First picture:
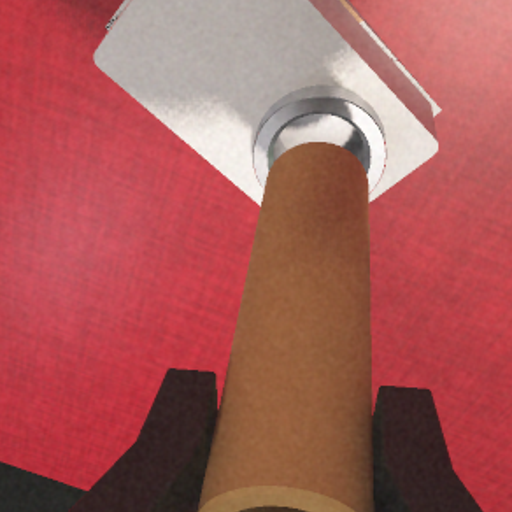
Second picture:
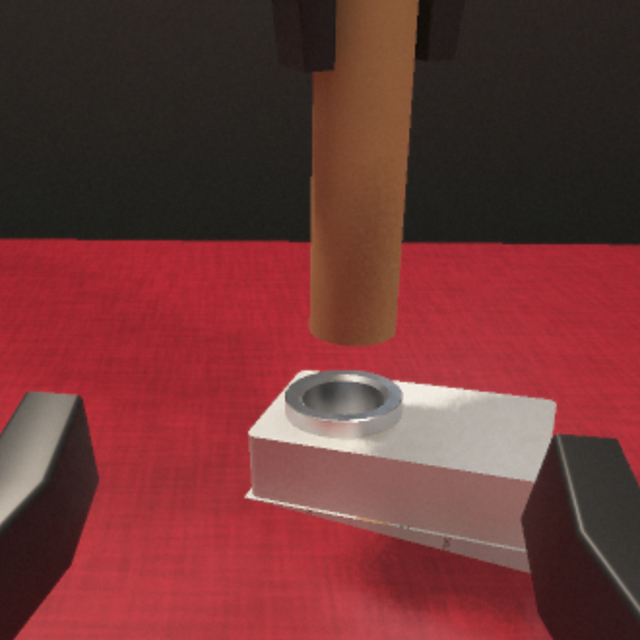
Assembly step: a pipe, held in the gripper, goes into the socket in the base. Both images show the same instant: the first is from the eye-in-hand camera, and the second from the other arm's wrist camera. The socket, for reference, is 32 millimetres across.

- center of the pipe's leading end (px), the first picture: (316, 189)
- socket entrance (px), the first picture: (318, 160)
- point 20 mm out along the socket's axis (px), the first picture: (316, 192)
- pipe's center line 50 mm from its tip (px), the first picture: (306, 292)
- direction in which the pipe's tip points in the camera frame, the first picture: [0.14, -0.70, 0.70]
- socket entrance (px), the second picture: (343, 393)
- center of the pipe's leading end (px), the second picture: (352, 328)
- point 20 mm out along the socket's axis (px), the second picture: (342, 346)
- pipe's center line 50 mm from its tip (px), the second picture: (357, 193)
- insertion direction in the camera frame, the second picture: [0.06, 0.91, 0.42]
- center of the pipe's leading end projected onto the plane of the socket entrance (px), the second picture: (352, 401)
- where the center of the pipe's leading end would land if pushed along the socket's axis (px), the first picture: (319, 139)
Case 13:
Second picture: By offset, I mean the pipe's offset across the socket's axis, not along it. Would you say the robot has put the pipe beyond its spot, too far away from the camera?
No
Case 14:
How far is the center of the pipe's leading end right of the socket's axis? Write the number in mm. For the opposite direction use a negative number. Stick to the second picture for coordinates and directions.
+4
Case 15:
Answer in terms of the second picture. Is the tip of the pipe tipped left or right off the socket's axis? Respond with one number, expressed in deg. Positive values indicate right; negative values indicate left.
-2.0
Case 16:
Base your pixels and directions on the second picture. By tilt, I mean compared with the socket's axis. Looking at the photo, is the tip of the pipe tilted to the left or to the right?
To the left.
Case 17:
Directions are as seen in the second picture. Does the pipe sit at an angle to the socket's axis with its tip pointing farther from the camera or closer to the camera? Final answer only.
farther
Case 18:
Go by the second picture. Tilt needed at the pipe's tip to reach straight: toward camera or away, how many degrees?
Toward, 2.1°
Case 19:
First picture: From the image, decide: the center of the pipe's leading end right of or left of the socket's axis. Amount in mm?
0 mm
